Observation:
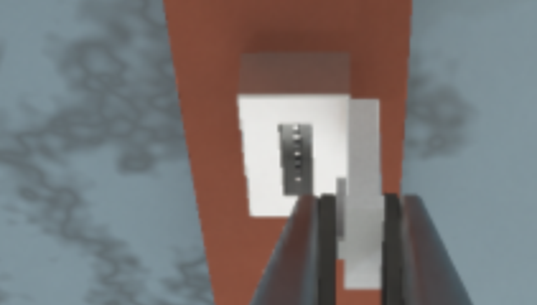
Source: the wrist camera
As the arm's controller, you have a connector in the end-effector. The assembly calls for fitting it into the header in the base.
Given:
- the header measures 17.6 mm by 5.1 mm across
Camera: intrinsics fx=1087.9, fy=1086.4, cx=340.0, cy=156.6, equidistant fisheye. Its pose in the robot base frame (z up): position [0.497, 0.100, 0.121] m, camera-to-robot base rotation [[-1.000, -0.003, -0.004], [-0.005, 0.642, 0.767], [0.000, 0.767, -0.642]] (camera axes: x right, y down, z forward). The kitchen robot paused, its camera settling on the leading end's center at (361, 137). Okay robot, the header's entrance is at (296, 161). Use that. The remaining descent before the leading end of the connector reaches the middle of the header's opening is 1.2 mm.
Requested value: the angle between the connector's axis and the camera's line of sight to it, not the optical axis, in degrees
49

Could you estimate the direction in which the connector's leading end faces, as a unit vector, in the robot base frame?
[0.00, 0.00, -1.00]

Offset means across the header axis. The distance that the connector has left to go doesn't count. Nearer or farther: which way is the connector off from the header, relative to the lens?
Nearer

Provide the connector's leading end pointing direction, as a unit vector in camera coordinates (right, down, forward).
[0.00, -0.77, 0.64]

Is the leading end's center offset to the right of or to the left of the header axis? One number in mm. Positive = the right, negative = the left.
9.5

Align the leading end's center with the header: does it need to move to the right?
No

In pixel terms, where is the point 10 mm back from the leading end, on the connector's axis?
(362, 192)

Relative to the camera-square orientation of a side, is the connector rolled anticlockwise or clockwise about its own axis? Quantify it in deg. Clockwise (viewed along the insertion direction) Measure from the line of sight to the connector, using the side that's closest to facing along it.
1 deg clockwise

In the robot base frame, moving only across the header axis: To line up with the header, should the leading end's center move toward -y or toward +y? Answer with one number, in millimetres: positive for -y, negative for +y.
-6.9

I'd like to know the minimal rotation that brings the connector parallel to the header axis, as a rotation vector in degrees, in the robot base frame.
[0, 0, 0]

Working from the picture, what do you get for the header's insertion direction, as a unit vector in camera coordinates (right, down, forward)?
[0.00, -0.77, 0.64]

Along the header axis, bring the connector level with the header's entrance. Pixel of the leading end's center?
(361, 131)

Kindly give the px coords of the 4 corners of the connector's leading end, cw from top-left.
(346, 97), (378, 97), (375, 174), (346, 174)

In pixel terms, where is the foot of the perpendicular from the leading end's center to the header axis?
(296, 167)
